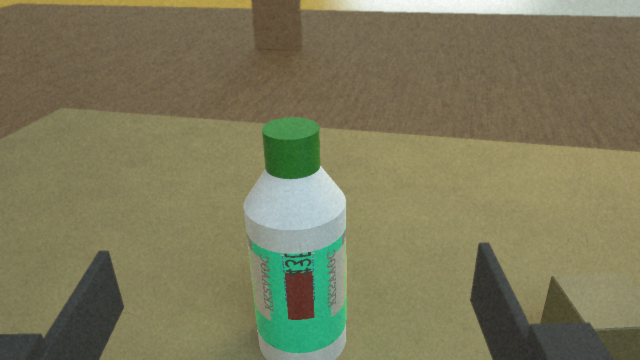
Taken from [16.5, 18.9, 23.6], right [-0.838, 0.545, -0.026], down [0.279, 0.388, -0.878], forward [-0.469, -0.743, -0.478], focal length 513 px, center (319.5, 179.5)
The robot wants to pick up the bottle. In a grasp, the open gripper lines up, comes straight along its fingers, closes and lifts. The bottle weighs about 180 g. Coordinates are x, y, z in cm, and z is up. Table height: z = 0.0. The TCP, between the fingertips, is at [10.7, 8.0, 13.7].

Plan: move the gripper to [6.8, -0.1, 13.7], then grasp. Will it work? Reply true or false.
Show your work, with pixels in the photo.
Open fingertips: [159, 152] and [396, 146]
Their height above the table: 13.7 cm
Way in: clear.
Between the pads: nothing. They close 0.6 cm short of it.
Answer: false

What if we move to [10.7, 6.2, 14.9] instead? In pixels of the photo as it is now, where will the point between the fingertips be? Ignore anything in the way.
[263, 214]

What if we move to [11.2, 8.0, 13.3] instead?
[282, 291]

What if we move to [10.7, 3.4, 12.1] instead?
[235, 242]

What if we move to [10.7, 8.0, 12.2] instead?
[297, 311]

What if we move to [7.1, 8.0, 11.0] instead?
[382, 298]

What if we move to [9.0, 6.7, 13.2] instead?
[318, 247]
